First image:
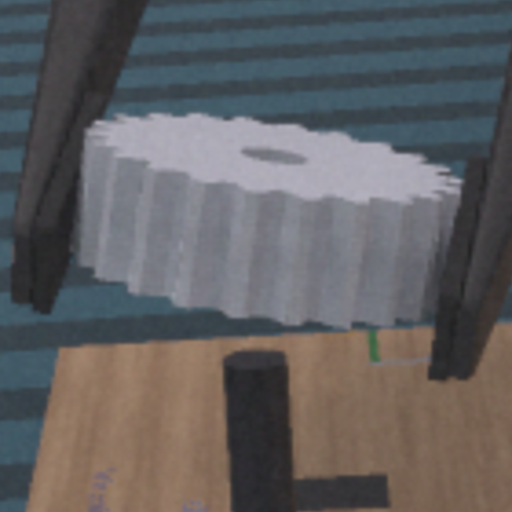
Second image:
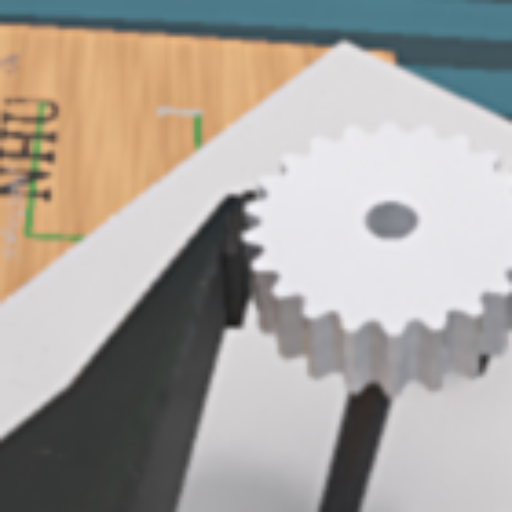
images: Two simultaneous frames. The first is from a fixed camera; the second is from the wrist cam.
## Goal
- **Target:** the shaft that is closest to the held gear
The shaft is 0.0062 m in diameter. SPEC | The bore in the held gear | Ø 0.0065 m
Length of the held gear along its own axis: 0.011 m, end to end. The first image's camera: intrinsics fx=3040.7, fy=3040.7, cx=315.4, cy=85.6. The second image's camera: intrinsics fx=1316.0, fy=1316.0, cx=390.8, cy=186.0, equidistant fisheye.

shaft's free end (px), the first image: (254, 358)
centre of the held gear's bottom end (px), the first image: (257, 274)
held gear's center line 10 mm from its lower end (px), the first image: (272, 171)
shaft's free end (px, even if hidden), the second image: (385, 340)
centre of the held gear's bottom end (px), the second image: (391, 284)
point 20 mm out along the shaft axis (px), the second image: (416, 225)
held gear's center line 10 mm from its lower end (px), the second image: (391, 229)
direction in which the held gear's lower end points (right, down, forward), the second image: [0.00, 0.72, 0.70]
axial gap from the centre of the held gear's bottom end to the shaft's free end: 8.7 mm
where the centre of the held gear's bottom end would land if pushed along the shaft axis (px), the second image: (378, 331)
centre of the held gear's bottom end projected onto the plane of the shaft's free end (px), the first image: (262, 363)
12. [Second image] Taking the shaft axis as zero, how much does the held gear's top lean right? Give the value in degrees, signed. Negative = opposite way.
-10
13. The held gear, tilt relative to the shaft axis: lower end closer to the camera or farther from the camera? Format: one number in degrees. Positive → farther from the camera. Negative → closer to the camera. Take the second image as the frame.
7
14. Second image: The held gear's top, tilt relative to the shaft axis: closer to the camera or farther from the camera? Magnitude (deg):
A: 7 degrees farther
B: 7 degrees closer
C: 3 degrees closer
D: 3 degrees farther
B
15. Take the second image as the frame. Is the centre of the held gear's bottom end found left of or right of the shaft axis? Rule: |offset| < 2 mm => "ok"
ok
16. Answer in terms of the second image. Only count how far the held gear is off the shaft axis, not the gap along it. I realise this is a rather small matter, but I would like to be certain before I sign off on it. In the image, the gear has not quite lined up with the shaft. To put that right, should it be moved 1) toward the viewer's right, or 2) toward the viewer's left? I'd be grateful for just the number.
1
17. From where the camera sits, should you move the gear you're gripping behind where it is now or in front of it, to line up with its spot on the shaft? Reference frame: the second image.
In front
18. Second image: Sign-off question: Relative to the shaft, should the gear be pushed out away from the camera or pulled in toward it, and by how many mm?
In toward the camera, 1.1 mm
